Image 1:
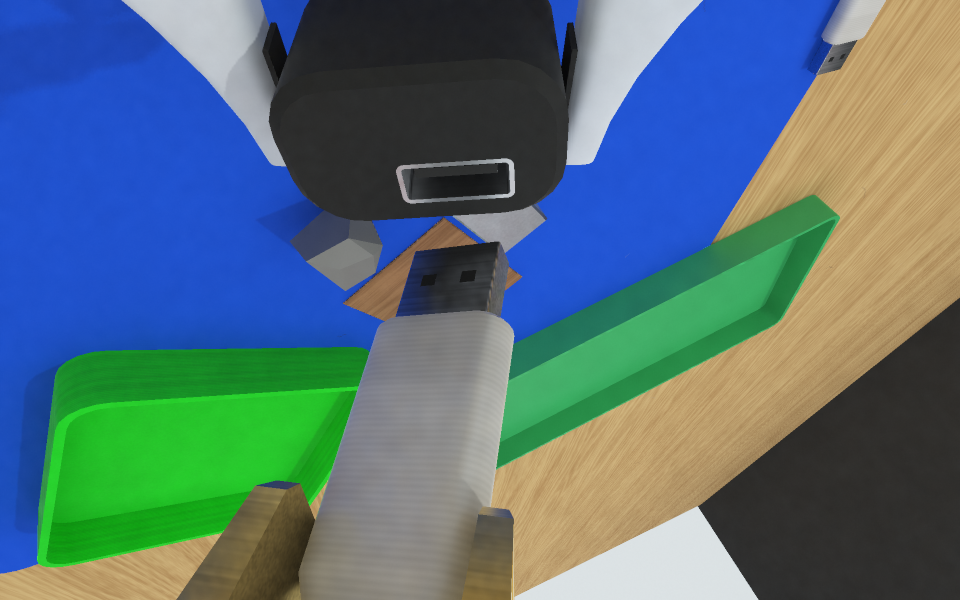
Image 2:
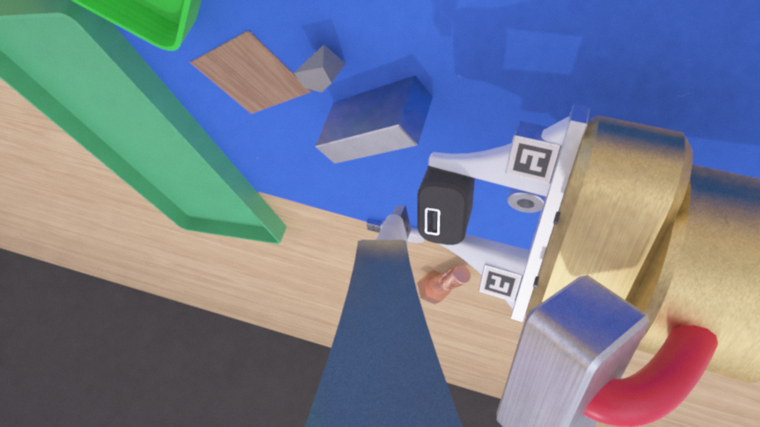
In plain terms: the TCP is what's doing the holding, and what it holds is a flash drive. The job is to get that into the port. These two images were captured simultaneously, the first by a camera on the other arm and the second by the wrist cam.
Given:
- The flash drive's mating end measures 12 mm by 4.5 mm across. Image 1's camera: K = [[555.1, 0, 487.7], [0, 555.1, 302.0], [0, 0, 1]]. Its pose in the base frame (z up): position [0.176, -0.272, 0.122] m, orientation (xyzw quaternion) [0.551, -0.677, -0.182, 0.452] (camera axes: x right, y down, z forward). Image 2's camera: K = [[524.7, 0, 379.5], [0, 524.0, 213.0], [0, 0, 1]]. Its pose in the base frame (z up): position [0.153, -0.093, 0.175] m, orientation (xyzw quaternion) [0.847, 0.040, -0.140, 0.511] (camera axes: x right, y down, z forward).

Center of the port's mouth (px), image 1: [456, 181]
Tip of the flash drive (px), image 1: [462, 256]
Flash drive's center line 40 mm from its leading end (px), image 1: [385, 586]
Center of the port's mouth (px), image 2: [432, 221]
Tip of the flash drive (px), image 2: [403, 217]
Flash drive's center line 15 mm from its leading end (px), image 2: [396, 235]
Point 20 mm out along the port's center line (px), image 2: [421, 252]
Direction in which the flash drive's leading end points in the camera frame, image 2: [0.24, -0.47, 0.85]
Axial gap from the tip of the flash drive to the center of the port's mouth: 1 mm
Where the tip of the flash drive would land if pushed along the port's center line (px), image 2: [404, 216]
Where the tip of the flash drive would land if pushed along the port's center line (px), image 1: [462, 250]

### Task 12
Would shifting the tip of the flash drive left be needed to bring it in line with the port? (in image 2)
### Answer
No

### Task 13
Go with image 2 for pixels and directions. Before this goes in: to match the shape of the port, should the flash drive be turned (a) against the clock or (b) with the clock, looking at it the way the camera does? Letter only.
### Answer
b

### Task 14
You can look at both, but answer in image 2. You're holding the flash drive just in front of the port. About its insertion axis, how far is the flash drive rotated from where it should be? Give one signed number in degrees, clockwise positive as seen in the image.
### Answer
-14°

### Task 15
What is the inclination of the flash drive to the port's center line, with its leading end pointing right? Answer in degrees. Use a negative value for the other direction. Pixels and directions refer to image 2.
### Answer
0

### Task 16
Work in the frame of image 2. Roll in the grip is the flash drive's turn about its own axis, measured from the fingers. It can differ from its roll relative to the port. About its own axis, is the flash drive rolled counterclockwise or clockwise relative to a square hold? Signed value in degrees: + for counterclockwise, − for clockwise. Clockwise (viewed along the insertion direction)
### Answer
14

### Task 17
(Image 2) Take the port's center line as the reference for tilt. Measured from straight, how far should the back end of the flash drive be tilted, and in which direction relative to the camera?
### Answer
9°, away from the camera

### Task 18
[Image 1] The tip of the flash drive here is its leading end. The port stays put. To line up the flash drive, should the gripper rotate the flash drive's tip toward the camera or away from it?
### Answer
Rotate the tip 2° toward the camera.
